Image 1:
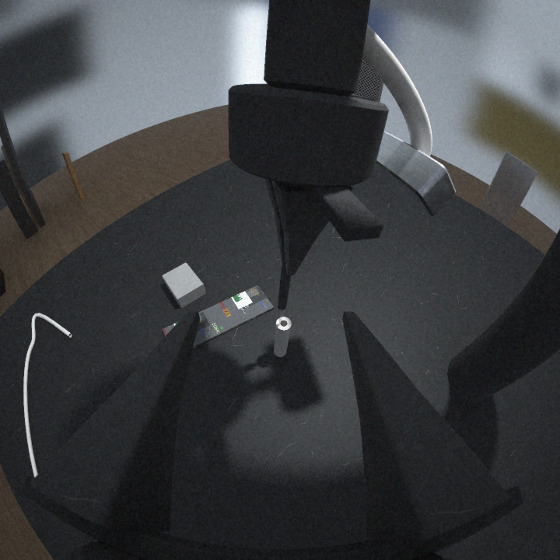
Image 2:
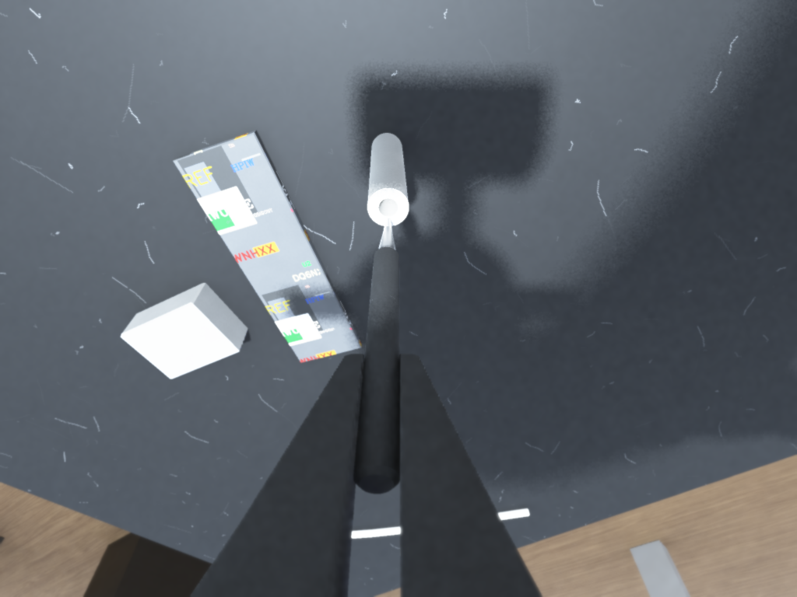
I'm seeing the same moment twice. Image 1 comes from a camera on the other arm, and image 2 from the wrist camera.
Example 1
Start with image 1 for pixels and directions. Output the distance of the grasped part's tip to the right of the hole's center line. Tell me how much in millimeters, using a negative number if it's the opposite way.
-3.5

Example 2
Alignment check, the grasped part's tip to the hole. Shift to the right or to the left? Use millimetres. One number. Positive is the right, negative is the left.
3.5

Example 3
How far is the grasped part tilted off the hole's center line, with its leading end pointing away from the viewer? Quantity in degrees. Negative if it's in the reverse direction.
-2

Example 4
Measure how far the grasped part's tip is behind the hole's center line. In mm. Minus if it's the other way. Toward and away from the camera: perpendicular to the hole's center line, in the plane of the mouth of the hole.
-1.4
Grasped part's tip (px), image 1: (279, 323)
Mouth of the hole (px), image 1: (283, 323)
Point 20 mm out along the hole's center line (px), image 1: (285, 311)
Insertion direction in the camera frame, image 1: [-0.05, 0.65, 0.76]
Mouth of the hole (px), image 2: (388, 207)
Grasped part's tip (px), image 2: (388, 219)
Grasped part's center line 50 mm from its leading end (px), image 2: (384, 306)
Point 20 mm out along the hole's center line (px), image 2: (388, 235)
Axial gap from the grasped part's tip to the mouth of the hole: 1.4 mm
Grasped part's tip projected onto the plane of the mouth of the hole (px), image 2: (388, 217)
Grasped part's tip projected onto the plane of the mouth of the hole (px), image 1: (279, 324)
